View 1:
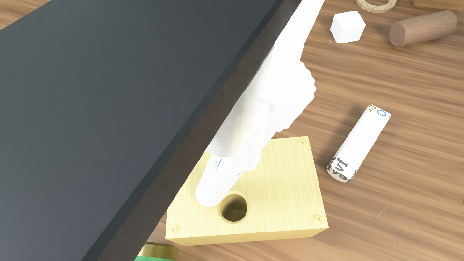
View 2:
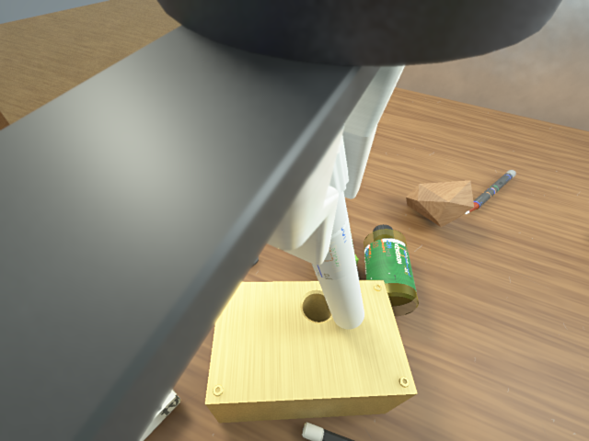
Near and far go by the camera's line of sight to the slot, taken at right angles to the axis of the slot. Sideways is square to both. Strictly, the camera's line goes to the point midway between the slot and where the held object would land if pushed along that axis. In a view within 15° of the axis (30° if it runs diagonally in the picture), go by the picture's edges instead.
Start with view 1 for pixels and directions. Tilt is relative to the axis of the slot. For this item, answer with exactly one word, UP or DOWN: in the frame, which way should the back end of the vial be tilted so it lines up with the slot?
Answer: DOWN
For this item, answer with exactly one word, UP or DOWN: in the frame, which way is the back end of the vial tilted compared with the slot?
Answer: UP
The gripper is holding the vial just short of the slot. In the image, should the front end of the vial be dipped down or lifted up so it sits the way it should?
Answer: up
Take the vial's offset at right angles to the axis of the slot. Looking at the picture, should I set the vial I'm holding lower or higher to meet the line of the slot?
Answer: lower
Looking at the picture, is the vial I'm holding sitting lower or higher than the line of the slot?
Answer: higher
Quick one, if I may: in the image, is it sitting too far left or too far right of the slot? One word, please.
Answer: left
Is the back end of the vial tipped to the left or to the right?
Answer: right
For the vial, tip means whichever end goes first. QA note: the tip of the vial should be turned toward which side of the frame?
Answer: Right
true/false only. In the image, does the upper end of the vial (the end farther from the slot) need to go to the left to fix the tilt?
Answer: true
